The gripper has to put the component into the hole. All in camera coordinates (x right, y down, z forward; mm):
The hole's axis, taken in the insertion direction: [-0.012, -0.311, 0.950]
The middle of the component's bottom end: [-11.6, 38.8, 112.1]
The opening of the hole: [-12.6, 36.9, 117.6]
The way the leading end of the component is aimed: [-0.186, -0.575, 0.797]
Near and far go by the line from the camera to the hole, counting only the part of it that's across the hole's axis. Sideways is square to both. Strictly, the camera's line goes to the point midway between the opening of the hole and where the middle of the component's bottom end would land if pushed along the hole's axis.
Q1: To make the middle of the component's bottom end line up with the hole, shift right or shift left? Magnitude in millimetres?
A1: Left, 1 mm

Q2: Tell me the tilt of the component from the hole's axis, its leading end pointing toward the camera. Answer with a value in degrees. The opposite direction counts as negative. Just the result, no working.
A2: 16.0

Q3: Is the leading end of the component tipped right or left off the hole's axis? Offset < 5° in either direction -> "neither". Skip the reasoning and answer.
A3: Left
